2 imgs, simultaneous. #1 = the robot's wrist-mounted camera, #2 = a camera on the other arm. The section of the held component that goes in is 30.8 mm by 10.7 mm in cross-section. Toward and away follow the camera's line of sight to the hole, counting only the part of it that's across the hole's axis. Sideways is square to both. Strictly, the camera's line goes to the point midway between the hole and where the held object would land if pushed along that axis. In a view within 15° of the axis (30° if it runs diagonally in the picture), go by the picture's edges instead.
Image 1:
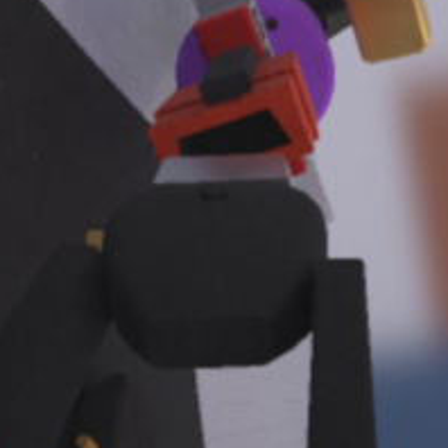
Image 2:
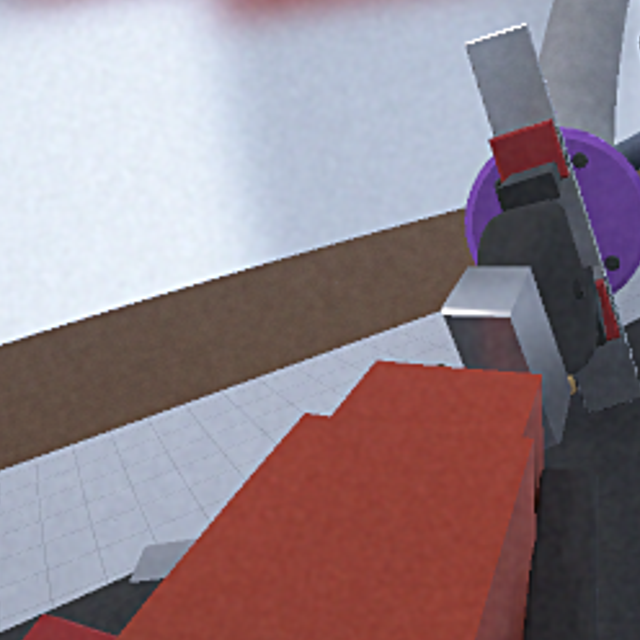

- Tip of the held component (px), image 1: (225, 178)
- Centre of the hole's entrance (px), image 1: (229, 142)
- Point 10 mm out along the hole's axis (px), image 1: (225, 154)
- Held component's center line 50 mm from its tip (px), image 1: (214, 287)
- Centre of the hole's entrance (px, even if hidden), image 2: (466, 506)
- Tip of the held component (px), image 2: (504, 389)
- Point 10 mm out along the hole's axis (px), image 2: (483, 463)
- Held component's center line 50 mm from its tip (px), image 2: (548, 269)
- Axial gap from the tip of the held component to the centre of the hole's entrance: 0.0283 m
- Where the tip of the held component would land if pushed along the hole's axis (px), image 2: (461, 493)
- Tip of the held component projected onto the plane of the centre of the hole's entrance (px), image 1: (237, 142)
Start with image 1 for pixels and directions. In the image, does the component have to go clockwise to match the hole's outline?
No.
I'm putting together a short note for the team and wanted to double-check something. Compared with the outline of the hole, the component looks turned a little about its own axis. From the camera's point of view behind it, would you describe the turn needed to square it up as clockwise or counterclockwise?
Counterclockwise
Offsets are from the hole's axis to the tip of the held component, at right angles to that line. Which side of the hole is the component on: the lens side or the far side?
the lens side
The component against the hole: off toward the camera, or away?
toward the camera
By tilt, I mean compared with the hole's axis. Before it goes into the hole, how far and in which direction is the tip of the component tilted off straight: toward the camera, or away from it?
3° away from the camera
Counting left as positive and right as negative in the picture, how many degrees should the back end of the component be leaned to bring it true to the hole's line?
3°
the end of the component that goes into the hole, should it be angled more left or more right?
right
